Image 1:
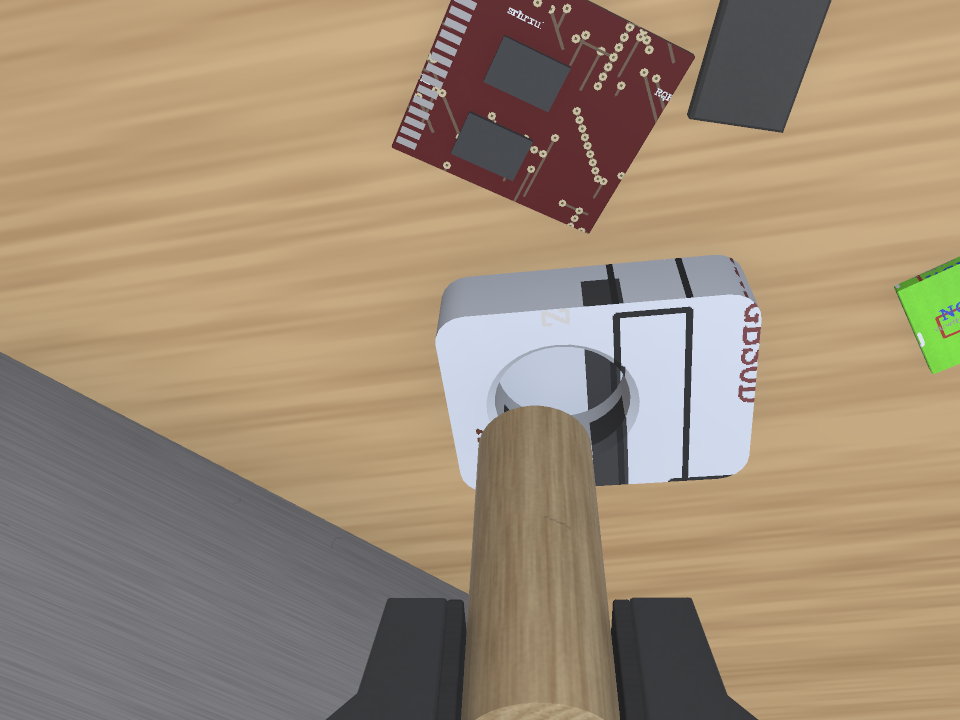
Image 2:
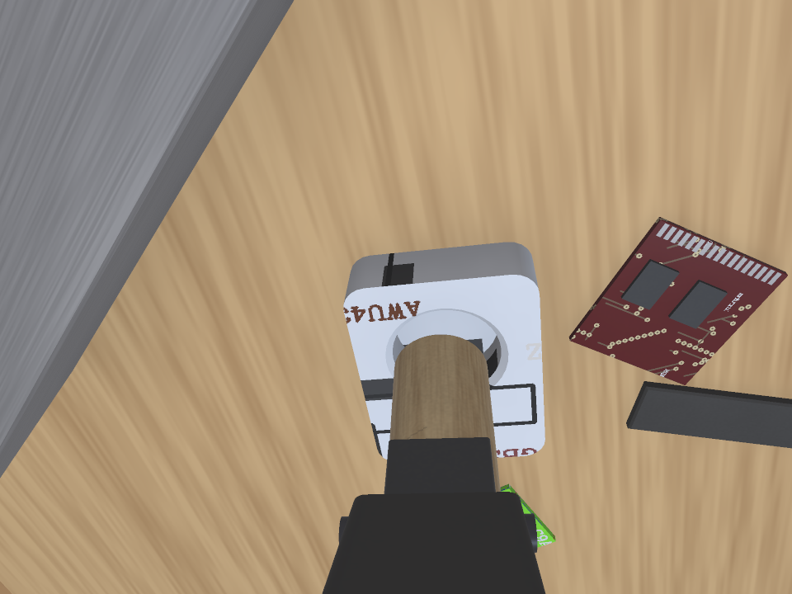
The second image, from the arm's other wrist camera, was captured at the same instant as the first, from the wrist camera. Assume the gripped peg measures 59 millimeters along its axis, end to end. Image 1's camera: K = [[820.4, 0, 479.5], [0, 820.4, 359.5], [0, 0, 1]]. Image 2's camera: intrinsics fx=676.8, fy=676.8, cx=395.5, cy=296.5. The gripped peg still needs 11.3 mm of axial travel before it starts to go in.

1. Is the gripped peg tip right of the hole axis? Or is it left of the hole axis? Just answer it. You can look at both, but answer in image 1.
Left
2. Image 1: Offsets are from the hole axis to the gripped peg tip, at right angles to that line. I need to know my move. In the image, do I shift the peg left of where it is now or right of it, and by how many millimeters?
Right of it, 5.8 mm
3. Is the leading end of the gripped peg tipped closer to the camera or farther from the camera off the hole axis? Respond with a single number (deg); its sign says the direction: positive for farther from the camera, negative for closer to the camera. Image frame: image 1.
1.1
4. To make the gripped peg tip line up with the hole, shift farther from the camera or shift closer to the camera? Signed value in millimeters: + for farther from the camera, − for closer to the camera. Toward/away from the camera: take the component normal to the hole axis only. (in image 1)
-1.0
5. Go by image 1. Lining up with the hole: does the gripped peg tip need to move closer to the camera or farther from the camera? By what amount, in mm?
1.0 mm closer
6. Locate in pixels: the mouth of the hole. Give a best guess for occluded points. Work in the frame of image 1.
(562, 406)
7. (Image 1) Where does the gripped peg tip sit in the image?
(534, 449)
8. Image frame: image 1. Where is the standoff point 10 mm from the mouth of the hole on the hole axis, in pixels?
(564, 440)
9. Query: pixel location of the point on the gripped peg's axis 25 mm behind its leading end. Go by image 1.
(536, 549)
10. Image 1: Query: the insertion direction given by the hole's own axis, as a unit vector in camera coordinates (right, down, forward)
[0.04, -0.59, 0.80]
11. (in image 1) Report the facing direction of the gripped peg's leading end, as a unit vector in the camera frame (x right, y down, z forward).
[0.04, -0.58, 0.82]
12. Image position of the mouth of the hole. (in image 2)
(446, 357)
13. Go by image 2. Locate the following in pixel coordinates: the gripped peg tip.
(440, 370)
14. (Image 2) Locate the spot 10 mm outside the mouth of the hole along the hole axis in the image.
(446, 385)
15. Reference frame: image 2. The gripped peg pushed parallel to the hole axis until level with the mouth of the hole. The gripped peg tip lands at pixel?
(441, 340)
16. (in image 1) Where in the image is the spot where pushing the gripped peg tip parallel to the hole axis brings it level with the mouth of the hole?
(533, 411)
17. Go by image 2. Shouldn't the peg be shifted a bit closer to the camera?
No
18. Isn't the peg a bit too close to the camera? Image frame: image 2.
Yes
